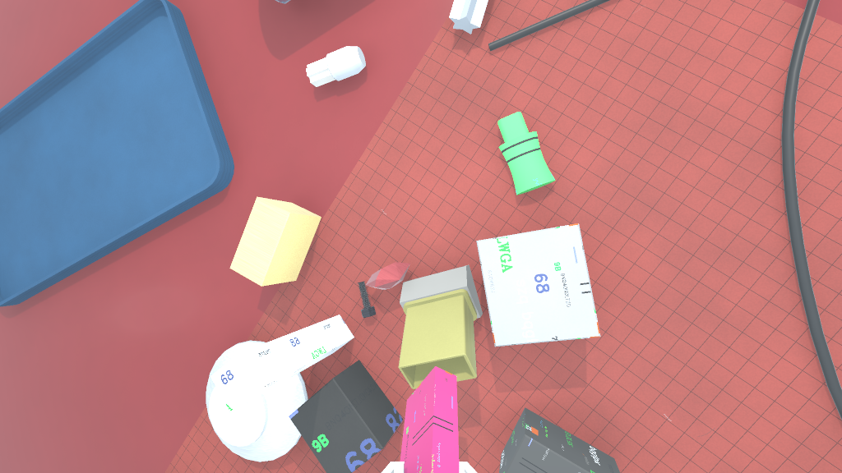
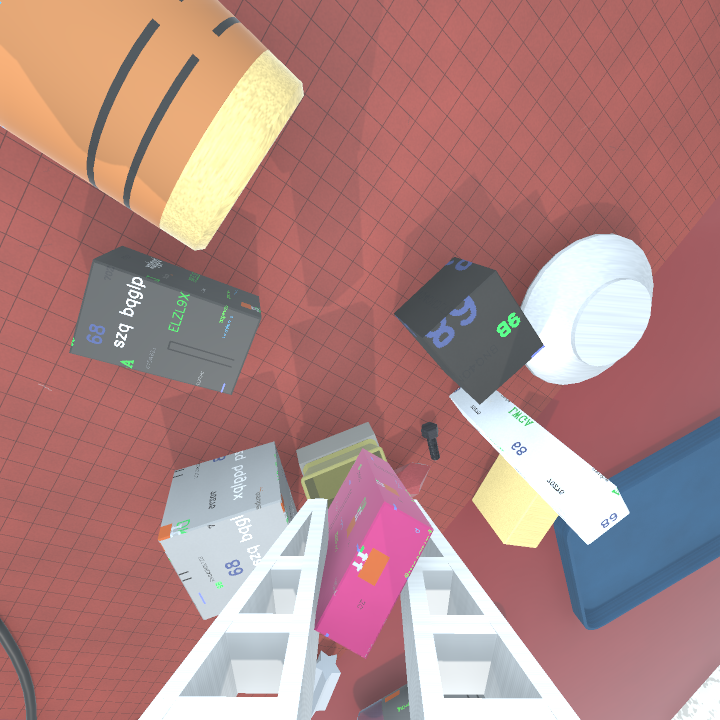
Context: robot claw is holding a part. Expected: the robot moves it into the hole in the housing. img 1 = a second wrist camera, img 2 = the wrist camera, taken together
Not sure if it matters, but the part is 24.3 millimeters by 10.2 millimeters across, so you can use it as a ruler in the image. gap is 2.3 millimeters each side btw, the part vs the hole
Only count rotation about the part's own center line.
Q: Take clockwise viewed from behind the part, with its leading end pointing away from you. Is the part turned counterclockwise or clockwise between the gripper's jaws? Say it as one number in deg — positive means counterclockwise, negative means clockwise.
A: -29
